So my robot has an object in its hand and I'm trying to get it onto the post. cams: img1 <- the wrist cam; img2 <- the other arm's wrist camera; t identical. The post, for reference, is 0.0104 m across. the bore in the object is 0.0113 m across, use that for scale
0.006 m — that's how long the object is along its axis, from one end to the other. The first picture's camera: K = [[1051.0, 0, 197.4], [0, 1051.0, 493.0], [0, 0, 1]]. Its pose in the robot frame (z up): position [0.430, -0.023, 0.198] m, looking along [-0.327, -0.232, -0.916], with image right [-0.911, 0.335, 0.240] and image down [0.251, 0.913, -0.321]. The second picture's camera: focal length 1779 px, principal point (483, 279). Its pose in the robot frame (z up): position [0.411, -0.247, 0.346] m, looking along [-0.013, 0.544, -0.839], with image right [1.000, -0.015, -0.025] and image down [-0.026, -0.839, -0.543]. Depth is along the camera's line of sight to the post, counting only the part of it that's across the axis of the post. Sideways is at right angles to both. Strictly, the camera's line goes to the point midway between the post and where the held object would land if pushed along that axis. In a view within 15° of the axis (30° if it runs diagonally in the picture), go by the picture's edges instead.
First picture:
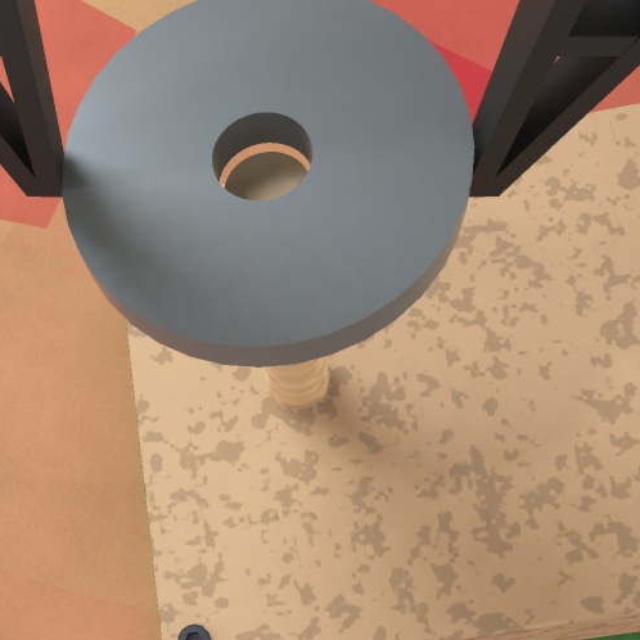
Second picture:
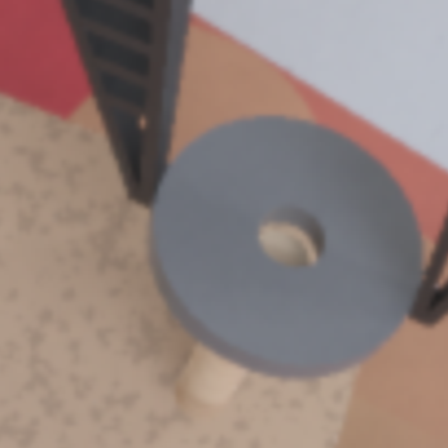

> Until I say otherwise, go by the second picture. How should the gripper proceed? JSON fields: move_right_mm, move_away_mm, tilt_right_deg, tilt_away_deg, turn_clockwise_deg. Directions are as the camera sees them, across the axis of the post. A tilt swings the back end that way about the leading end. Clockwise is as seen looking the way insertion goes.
{"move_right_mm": 0.0, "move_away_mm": -0.3, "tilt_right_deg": 0, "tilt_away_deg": 0, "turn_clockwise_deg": 0}
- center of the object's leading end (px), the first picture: (266, 185)
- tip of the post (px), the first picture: (267, 190)
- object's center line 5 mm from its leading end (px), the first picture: (262, 160)
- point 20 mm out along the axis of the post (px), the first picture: (250, 79)
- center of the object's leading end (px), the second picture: (283, 252)
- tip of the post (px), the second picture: (279, 258)
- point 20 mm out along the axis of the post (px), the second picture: (312, 201)
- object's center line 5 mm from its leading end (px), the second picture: (291, 238)
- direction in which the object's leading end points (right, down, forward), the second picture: [-0.35, 0.45, 0.82]
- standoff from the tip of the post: 1.6 mm
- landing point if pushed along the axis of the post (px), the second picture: (280, 257)
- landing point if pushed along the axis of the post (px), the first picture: (267, 192)
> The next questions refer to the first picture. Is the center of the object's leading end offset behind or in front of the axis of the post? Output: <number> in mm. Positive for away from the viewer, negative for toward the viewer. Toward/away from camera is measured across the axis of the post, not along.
-0.3
